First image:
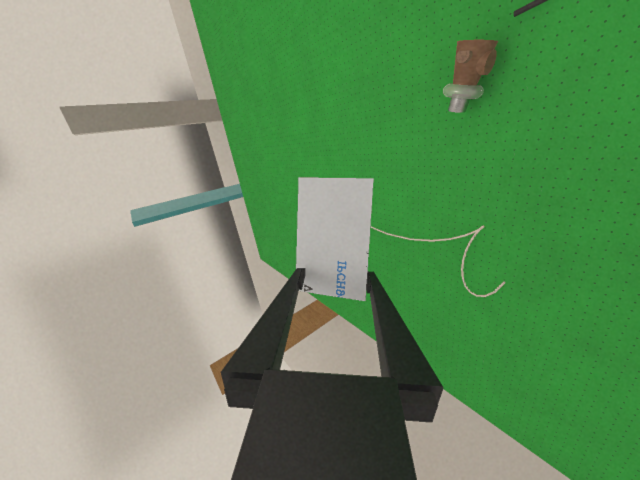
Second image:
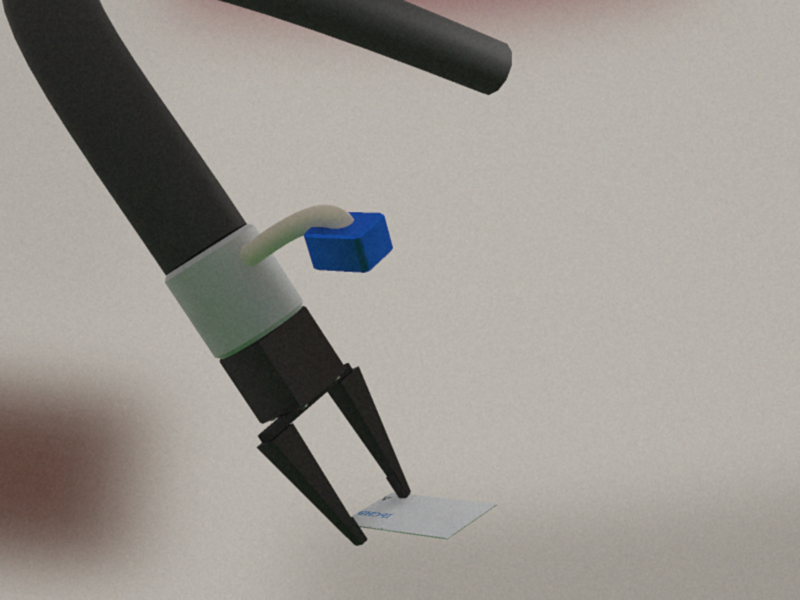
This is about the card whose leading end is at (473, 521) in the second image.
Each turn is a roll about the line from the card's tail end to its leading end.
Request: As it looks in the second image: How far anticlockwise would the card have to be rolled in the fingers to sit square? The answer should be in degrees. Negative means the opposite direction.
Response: 14
